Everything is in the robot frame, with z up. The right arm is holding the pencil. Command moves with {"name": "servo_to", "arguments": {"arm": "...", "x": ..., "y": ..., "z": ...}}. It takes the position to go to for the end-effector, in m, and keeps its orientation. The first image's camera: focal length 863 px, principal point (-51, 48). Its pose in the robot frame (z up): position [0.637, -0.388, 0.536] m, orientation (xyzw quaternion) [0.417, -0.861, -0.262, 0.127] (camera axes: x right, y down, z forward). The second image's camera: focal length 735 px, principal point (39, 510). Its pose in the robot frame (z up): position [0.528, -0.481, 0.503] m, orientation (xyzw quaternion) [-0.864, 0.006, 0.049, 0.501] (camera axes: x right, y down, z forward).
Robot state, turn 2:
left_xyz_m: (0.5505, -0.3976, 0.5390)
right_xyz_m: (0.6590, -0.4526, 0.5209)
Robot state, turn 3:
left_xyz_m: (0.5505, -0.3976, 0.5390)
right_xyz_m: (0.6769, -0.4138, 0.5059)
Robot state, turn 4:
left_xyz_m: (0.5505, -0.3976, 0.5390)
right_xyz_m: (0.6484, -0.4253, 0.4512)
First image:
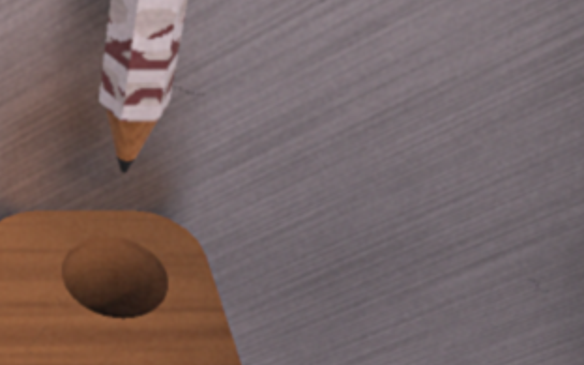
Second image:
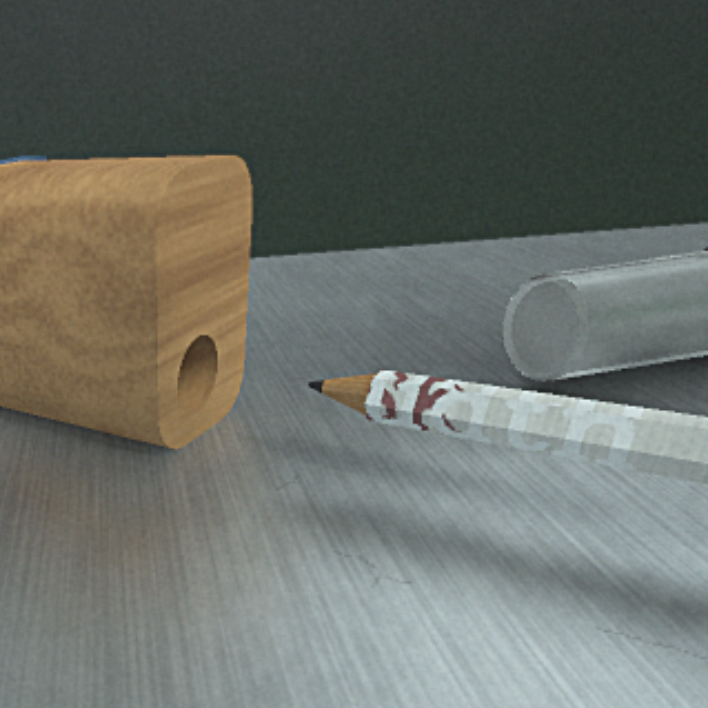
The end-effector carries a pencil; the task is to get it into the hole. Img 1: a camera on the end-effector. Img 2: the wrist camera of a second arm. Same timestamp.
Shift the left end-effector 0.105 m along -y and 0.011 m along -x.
{"name": "servo_to", "arguments": {"arm": "left", "x": 0.5395, "y": -0.5026, "z": 0.5390}}
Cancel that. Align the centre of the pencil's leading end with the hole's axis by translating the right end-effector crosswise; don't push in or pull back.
{"name": "servo_to", "arguments": {"arm": "right", "x": 0.6476, "y": -0.4263, "z": 0.4500}}
